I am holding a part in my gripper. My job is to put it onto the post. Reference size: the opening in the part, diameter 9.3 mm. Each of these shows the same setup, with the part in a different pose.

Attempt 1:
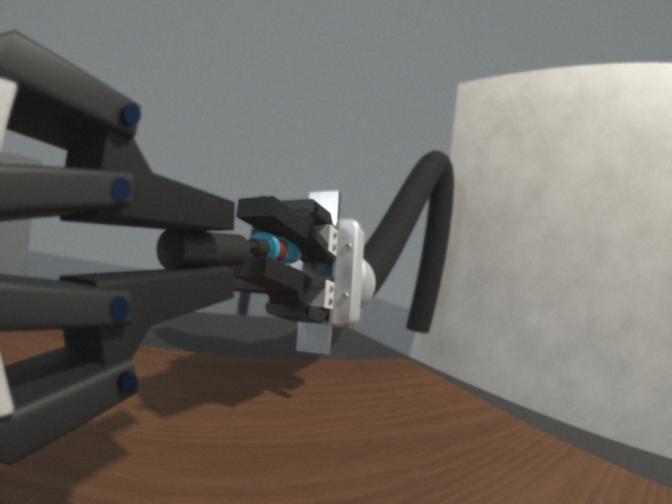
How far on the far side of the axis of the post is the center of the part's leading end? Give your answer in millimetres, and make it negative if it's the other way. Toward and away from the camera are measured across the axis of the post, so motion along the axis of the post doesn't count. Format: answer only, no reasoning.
0.6
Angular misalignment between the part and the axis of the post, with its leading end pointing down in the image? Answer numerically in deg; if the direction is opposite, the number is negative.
-3
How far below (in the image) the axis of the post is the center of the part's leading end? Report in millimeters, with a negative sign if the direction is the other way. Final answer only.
2.1
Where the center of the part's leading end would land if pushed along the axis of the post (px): [243, 250]

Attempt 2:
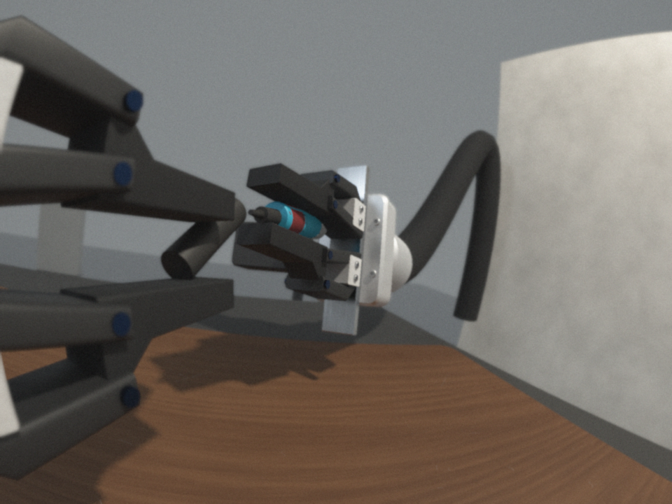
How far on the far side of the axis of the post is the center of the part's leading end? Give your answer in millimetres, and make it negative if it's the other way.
2.4
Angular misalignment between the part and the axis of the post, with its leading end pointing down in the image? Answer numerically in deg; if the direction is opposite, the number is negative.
-32
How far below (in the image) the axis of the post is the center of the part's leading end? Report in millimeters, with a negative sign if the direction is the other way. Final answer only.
0.7
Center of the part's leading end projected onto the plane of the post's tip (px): [245, 212]

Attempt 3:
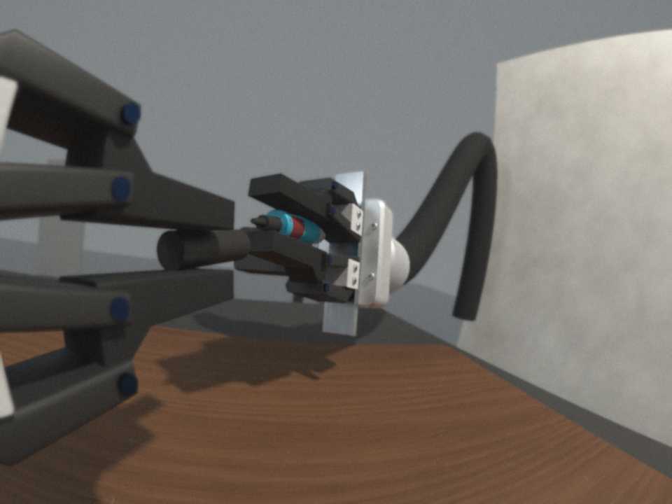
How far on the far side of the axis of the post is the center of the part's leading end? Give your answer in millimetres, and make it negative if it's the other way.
-1.4
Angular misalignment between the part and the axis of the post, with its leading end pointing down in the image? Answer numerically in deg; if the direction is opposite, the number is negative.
-4
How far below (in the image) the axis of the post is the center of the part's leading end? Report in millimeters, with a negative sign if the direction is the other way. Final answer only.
10.0
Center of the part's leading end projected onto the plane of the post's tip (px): [252, 245]

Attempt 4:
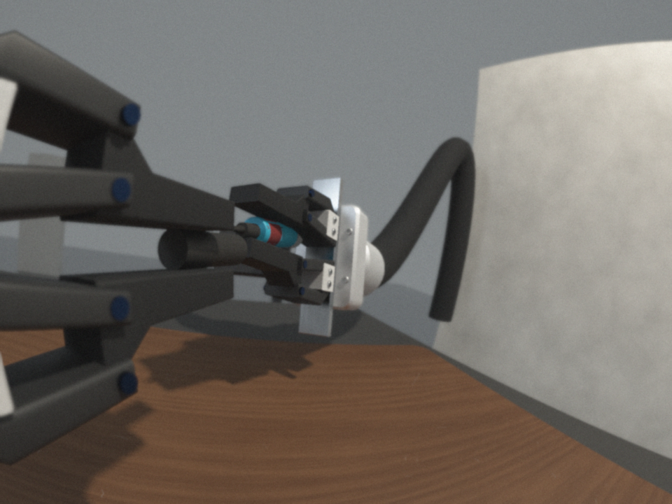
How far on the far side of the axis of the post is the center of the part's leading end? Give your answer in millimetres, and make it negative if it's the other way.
-10.5
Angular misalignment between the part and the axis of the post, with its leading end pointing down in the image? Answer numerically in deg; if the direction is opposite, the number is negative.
0
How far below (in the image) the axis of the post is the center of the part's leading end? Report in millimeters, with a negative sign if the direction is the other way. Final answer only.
8.6
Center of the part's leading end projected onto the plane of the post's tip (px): [252, 250]

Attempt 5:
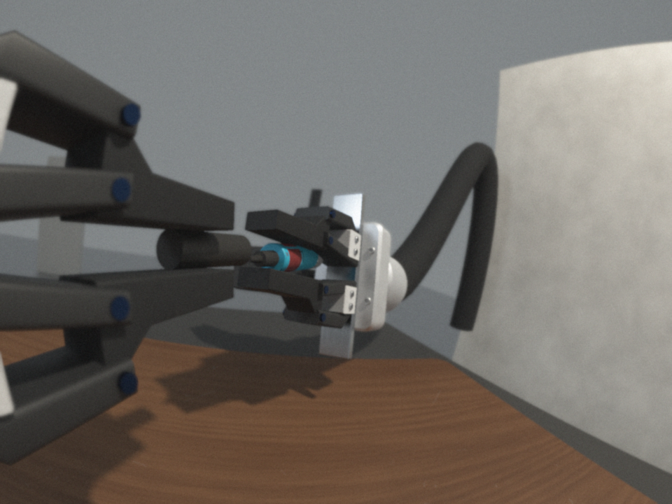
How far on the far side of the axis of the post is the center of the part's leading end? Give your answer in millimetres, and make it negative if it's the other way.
-2.8
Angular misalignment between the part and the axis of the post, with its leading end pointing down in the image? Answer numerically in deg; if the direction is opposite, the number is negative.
0
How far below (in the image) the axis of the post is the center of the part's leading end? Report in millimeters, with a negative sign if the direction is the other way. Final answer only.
-3.6
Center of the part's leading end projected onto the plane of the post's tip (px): [254, 250]

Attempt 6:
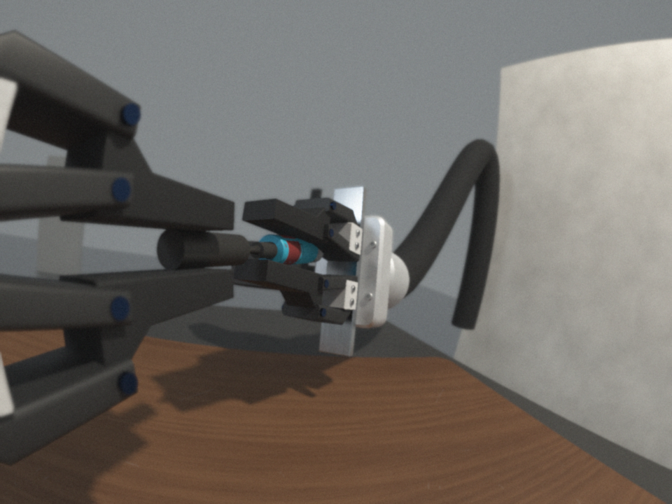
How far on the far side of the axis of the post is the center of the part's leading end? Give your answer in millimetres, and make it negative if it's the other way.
0.0
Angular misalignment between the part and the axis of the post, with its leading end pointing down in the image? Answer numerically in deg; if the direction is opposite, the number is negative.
0
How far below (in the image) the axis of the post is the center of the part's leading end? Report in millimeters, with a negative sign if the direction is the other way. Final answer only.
0.0
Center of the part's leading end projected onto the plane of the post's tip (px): [246, 250]
